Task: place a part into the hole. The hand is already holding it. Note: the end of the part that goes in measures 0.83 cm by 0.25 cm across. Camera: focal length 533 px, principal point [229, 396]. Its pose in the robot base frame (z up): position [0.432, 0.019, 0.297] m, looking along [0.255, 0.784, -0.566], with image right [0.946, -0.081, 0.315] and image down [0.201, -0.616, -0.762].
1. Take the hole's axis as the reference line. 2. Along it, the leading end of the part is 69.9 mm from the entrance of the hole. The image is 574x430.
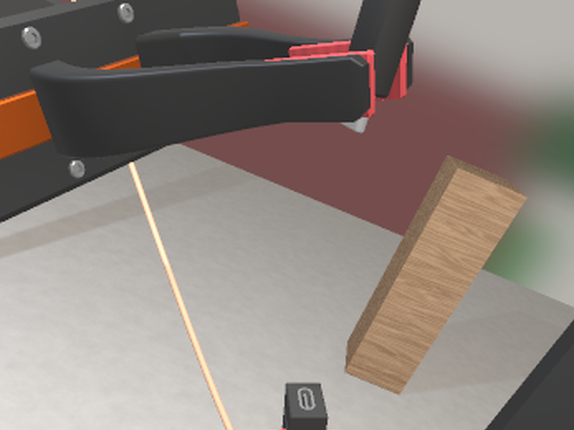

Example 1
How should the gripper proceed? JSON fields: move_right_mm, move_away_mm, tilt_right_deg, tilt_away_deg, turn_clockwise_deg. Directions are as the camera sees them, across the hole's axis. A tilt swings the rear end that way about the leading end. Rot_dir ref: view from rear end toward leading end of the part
{"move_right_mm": -2.9, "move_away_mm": -5.3, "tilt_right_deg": -12, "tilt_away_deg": -3, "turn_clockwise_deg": 19}

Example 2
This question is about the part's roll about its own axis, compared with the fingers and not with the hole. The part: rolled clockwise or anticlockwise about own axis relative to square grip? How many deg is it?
32 deg clockwise

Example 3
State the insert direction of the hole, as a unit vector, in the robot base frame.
[0.32, 0.00, -0.95]

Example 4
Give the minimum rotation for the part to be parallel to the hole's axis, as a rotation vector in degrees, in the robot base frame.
[0, -12, 0]

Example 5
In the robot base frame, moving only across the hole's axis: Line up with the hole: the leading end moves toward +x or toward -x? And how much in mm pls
4 mm -x

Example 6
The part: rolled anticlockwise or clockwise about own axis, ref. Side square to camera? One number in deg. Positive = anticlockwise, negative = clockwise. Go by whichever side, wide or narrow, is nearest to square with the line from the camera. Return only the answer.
33
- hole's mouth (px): [306, 398]
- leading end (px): [350, 127]
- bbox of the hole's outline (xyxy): [300, 389, 312, 408]
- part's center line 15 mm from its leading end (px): [377, 45]
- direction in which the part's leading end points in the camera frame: [-0.21, 0.78, 0.59]
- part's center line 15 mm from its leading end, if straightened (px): [361, 43]
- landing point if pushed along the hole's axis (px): [317, 388]
